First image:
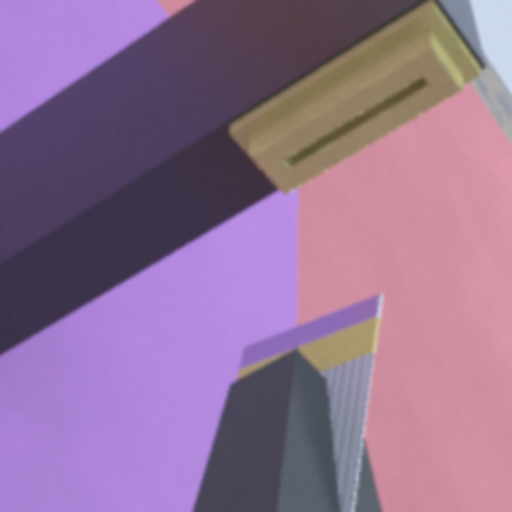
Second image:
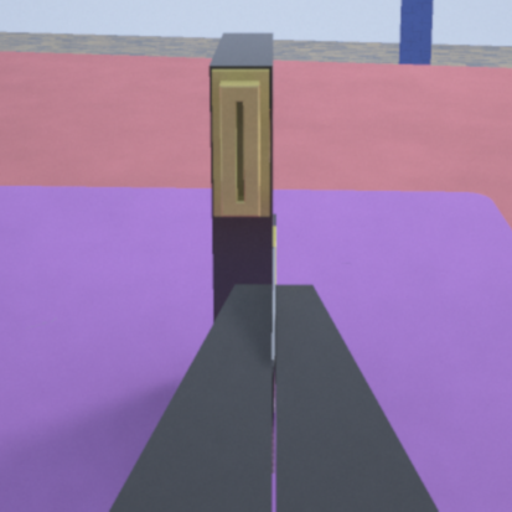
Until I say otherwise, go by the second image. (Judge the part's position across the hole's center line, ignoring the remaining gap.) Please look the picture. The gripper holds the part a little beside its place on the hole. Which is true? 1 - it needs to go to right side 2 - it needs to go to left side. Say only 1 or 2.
2

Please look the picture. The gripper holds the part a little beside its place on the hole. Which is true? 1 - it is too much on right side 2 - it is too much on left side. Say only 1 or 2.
1

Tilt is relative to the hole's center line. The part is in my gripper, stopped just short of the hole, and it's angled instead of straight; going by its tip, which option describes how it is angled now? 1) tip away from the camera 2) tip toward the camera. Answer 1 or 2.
2

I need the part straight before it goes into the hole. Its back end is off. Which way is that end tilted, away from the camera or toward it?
Away from the camera.

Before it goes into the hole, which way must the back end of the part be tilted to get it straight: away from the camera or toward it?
The back end must be tilted 10° toward the camera.

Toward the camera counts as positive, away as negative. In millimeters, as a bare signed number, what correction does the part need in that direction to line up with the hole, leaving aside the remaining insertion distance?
13

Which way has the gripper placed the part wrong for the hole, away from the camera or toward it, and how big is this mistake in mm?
Away from the camera, 13 mm.
